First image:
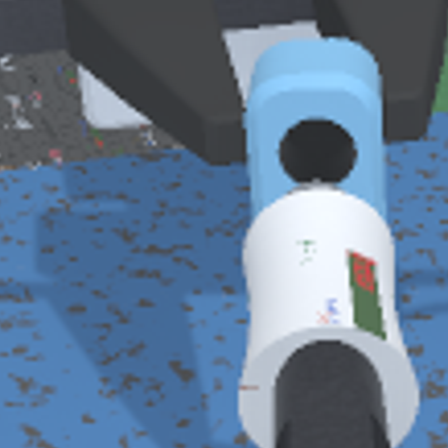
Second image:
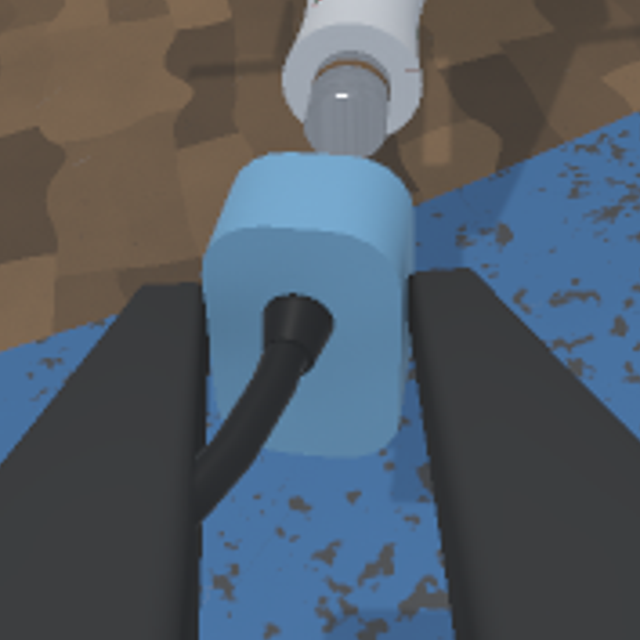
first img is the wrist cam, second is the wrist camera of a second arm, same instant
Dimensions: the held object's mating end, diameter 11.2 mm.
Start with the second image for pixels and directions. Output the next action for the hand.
Swing the held object's rear end 3.4 degrees right, pivoting on its leading end. Shift the held object 0.6 mm right and 1.1 mm to the far side. Then push it straight in.
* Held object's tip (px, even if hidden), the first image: [316, 215]
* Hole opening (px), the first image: [317, 153]
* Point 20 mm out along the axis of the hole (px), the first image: [314, 216]
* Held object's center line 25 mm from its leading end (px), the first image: [322, 309]
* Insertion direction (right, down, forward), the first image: [0.01, -0.34, 0.94]
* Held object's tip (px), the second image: [344, 130]
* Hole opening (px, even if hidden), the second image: [321, 233]
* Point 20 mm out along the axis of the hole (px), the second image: [345, 144]
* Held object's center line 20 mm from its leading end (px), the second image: [356, 56]
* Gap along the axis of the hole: 21.7 mm
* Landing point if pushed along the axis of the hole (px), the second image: [318, 225]
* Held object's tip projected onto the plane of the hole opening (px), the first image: [319, 146]
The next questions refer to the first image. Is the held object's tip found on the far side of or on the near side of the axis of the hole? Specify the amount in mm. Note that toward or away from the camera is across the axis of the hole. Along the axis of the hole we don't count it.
Near side, 1.2 mm
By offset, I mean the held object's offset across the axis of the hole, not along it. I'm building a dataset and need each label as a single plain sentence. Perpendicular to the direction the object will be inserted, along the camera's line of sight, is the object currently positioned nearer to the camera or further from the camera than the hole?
It is positioned nearer to the camera.
